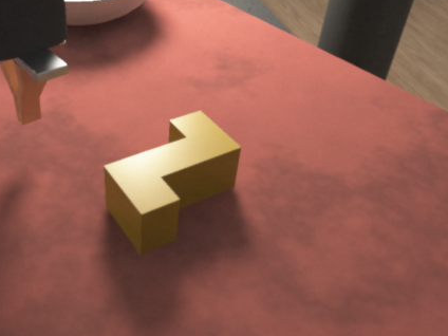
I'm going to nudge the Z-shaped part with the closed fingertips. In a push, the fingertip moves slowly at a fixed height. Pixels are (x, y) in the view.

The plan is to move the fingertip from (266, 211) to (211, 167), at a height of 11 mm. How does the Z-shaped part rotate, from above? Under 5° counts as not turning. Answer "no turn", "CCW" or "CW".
CCW
